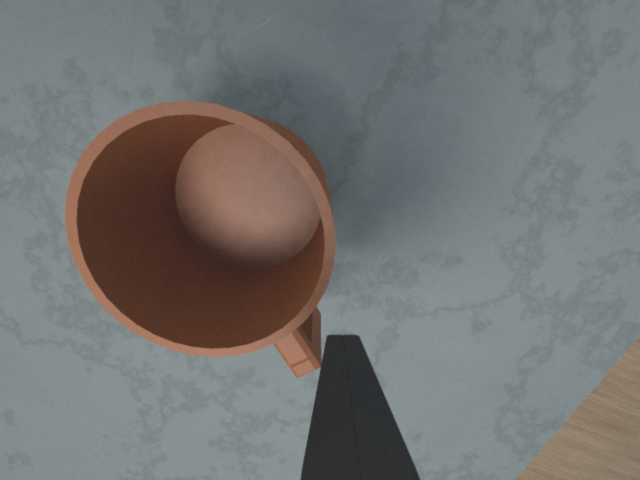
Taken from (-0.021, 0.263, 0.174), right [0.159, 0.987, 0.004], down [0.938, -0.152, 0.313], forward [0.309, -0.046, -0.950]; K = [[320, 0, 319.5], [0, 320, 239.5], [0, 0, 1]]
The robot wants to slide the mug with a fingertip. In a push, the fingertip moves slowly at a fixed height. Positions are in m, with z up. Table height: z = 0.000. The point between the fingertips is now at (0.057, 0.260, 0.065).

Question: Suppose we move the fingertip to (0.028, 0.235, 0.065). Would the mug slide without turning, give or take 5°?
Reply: Yes

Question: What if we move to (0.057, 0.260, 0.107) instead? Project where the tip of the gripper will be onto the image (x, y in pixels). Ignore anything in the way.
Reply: (353, 432)

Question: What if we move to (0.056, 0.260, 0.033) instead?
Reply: (337, 297)
